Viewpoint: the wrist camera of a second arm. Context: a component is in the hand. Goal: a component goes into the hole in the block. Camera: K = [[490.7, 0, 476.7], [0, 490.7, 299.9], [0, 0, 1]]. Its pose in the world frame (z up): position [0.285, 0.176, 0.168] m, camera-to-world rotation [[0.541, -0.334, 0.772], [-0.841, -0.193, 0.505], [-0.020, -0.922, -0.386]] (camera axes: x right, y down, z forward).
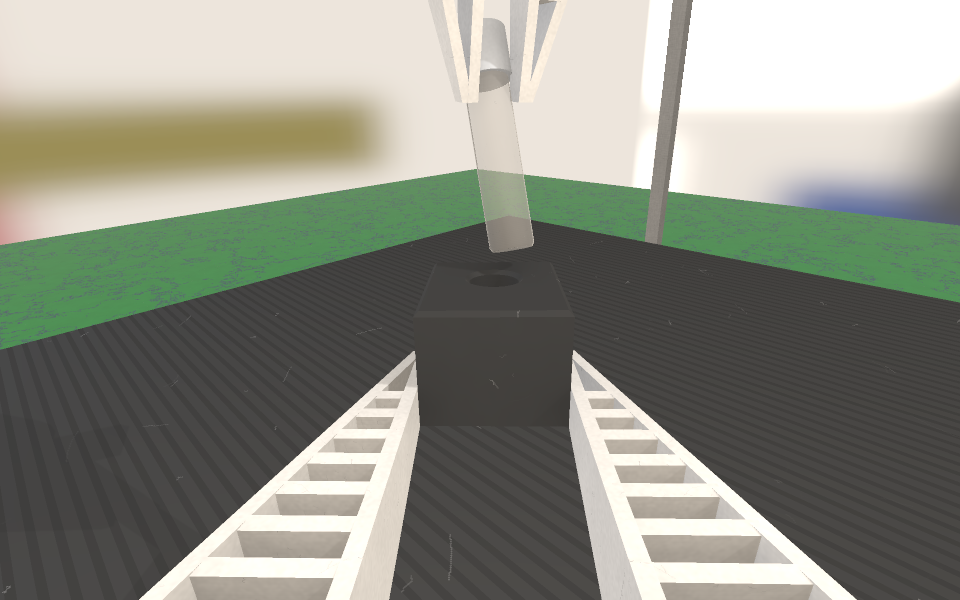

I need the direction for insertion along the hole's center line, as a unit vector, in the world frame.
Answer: [-0.04, -0.02, -1.00]
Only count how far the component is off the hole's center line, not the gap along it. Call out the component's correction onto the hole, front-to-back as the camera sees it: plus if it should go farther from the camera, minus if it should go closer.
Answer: -8.3 mm
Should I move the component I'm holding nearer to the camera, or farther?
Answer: I should move it nearer.
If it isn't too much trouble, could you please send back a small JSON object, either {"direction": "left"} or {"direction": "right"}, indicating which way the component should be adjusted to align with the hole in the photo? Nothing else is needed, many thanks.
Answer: {"direction": "left"}
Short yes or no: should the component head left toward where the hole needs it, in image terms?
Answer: Yes
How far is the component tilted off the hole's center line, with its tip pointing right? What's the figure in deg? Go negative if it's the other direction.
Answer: 9
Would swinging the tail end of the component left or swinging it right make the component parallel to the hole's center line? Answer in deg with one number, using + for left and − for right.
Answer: -9
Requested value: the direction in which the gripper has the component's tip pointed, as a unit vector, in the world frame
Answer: [-0.22, -0.31, -0.93]
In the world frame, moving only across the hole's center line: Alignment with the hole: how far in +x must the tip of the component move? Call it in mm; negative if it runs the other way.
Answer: -9.4
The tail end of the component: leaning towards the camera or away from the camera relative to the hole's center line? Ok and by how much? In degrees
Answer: away, 17 degrees
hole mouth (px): (494,277)
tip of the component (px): (512,249)
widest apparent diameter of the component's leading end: 40 px
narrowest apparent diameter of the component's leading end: 2 px
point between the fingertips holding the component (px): (494,101)
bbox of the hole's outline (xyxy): [469, 270, 518, 285]
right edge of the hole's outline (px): (518,277)
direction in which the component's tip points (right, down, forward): [0.16, 0.99, 0.03]
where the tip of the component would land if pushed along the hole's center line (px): (512,267)
